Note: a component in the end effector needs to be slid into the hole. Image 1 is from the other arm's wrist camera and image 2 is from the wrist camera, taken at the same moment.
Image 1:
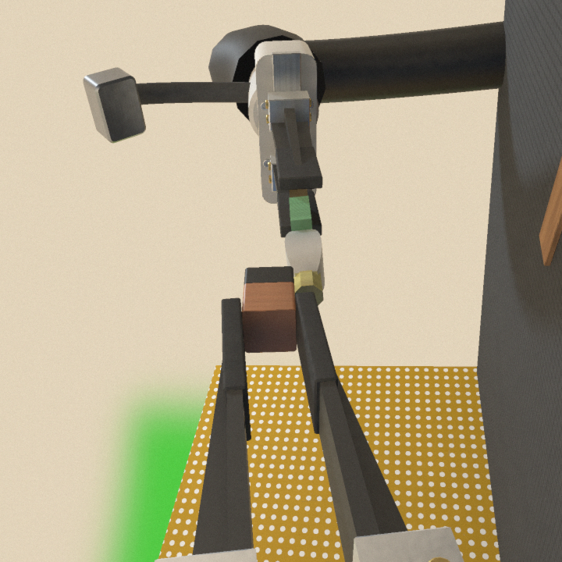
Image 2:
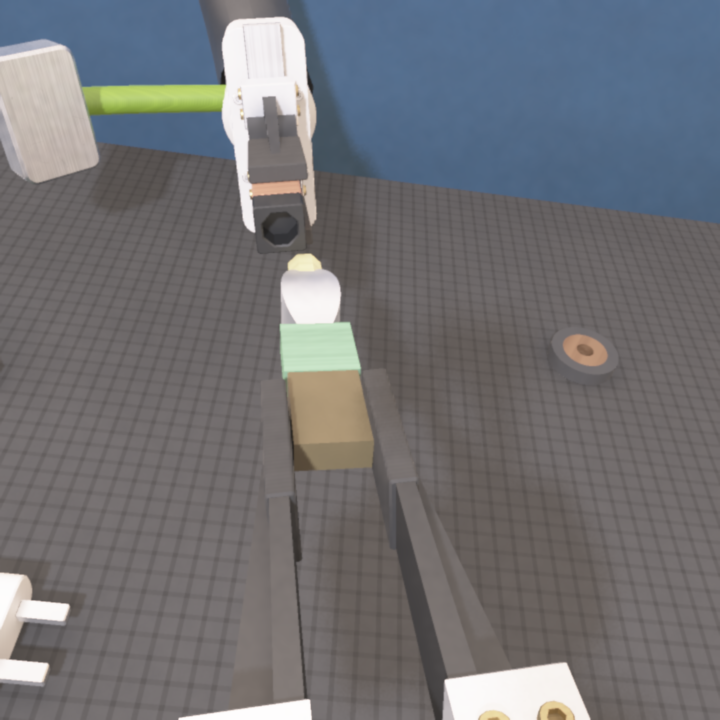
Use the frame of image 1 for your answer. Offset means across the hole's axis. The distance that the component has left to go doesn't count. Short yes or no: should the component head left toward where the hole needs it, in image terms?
Yes
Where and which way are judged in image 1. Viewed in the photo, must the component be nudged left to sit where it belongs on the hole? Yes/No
Yes
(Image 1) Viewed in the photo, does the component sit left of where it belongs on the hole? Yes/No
No
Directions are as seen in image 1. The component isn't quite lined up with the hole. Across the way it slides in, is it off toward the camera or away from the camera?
away
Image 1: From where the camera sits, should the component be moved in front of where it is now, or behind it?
in front
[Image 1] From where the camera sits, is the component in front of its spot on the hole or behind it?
behind
